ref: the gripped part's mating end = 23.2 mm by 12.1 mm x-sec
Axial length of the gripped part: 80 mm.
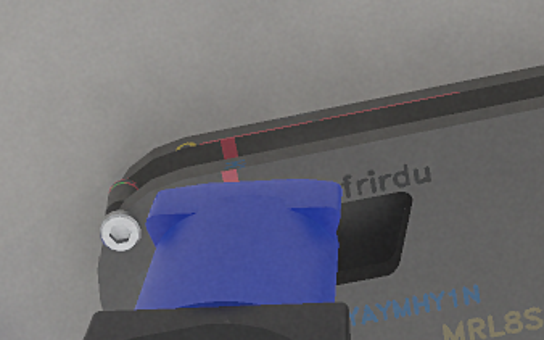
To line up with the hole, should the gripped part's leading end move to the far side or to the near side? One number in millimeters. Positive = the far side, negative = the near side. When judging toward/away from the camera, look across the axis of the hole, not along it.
13.5
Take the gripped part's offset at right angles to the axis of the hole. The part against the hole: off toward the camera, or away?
toward the camera
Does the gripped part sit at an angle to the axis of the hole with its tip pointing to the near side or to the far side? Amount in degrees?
Far side, 1°
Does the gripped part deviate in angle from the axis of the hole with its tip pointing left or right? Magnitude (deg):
Right, 6°
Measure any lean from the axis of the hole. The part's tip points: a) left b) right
b
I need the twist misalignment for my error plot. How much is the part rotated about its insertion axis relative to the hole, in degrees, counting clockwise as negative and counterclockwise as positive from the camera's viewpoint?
-6°
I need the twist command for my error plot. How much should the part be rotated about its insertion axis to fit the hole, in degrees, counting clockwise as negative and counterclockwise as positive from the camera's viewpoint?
6°
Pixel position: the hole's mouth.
(335, 245)
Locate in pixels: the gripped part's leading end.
(255, 207)
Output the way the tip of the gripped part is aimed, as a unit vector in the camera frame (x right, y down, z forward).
[0.11, -0.43, 0.90]
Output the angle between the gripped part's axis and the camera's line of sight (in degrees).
22°
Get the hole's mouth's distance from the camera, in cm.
20.8 cm
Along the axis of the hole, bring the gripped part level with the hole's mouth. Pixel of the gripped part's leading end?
(252, 167)
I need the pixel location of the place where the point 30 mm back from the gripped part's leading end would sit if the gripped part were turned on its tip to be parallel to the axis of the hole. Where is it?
(264, 308)
